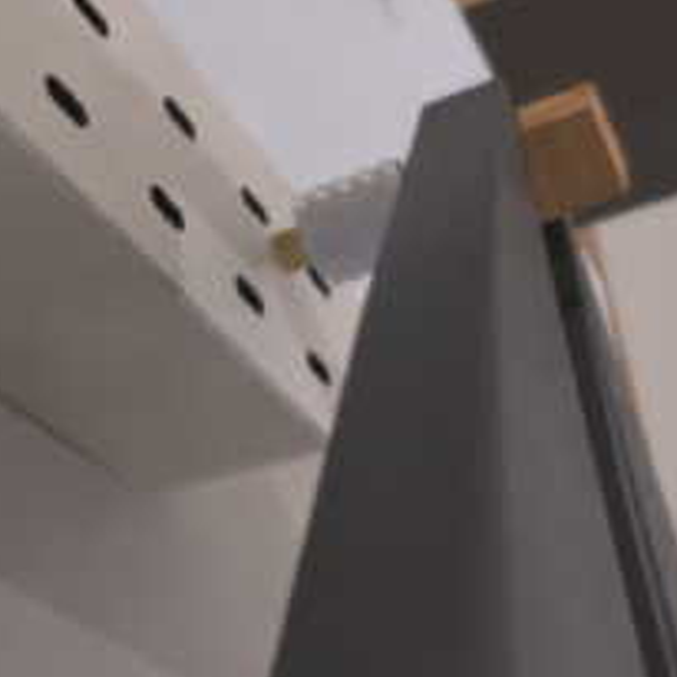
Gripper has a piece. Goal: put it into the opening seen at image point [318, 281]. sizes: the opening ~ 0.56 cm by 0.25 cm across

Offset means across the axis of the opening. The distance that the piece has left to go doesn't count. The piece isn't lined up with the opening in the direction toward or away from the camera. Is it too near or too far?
Too near
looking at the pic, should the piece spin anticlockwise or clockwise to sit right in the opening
anticlockwise
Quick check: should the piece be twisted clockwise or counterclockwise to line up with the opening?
counterclockwise
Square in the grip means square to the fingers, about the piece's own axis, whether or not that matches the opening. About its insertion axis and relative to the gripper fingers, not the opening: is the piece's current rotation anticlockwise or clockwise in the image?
clockwise
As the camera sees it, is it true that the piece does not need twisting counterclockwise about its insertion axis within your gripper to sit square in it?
No
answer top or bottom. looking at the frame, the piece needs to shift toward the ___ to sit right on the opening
bottom
